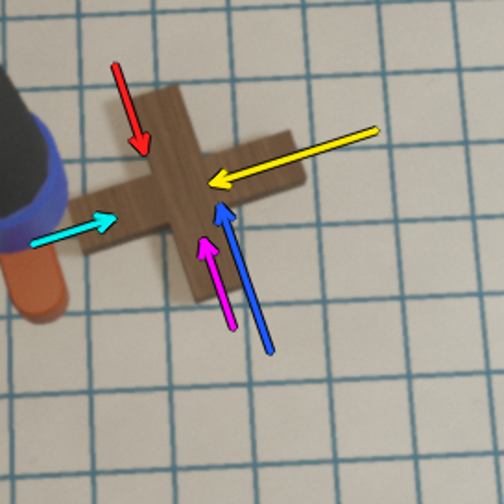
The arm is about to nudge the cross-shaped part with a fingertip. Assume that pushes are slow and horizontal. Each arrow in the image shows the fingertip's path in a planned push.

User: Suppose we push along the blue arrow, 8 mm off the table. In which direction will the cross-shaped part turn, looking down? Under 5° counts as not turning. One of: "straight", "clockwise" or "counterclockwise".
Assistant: counterclockwise
